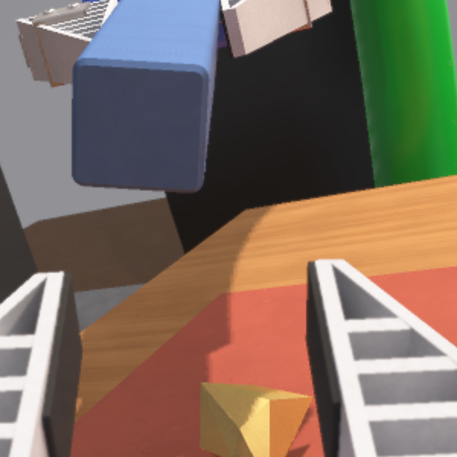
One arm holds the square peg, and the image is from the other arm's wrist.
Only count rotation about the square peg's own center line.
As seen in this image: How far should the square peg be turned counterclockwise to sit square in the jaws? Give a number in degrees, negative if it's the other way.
16
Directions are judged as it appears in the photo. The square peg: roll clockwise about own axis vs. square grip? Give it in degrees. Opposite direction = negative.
16
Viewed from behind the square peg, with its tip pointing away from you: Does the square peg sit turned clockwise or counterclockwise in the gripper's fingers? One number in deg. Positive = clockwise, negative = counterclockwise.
-16
